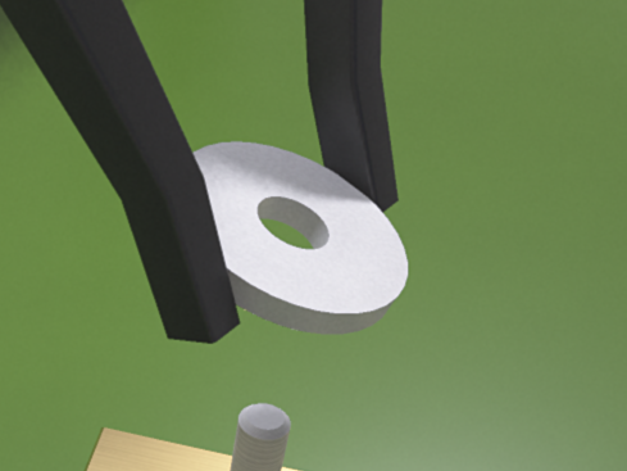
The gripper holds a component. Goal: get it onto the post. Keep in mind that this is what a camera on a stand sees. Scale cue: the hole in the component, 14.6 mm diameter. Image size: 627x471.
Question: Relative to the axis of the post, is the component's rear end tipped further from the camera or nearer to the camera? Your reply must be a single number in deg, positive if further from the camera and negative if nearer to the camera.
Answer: -1
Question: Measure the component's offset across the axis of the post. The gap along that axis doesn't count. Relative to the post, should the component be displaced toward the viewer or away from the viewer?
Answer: Toward the viewer
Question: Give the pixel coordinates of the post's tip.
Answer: [265, 416]
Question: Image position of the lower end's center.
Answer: [280, 244]
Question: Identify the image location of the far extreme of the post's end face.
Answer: [267, 404]
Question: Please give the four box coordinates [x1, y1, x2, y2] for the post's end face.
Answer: [246, 403, 284, 429]
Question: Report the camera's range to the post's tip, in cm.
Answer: 24.7 cm
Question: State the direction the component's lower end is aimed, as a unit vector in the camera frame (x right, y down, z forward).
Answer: [-0.31, 0.65, 0.69]
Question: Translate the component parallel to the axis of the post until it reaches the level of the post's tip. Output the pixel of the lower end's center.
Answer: [252, 406]
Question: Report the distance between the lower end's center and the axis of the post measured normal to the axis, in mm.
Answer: 3.8
